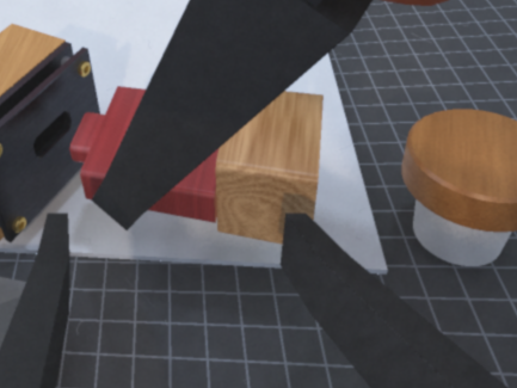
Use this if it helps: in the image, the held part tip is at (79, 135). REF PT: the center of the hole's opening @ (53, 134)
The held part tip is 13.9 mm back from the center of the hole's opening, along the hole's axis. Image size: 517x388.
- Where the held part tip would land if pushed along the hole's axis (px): (49, 123)
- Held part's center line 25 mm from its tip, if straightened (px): (139, 161)

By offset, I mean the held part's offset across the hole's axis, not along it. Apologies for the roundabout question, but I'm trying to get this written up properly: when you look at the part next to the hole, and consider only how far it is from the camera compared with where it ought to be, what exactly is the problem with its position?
It's too close to the camera

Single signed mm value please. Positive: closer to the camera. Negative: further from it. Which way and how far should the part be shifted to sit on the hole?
-4.7

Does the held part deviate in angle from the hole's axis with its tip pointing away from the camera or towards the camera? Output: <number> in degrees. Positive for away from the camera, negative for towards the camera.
-12

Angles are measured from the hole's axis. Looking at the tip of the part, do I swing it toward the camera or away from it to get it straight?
Away
